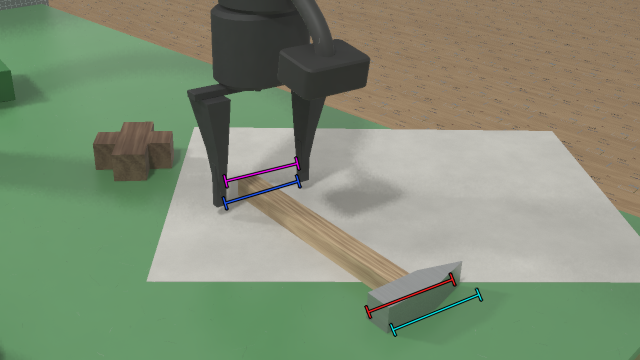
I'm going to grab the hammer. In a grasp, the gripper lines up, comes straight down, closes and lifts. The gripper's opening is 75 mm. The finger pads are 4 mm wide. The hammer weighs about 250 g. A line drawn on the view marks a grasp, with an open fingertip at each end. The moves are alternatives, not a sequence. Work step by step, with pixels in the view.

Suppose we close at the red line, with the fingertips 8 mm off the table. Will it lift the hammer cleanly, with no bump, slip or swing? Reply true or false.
Open fingertips: [368, 312] and [452, 279]
Way in: a finger hits the hammer at [462, 261].
Answer: false

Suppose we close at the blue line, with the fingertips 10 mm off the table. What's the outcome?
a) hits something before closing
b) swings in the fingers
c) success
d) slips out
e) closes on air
Open fingertips: [225, 203] and [298, 181]
Way in: clear.
The fingers overlap it by 6 mm from their tips.
Width at the pads: 18 mm
Once gripped, the pads press on it head-on.
Weight: about 250 g
Center of mass: [396, 285], 172 mm horizontally from the middle of where it's gripped
That's more twist than the pads can resist.
Answer: b
